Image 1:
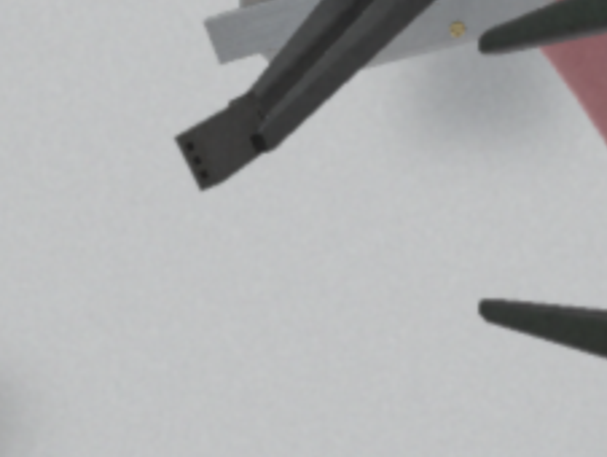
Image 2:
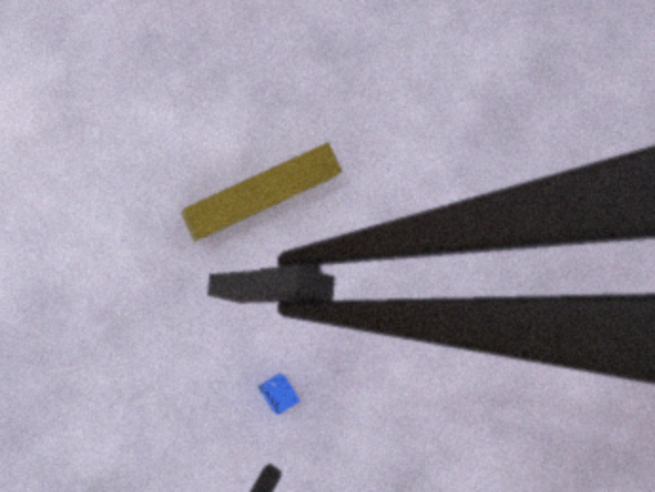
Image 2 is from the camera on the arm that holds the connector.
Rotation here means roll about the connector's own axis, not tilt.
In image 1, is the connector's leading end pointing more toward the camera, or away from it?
toward
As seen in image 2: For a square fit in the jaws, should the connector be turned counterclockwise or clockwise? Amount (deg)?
9° counterclockwise
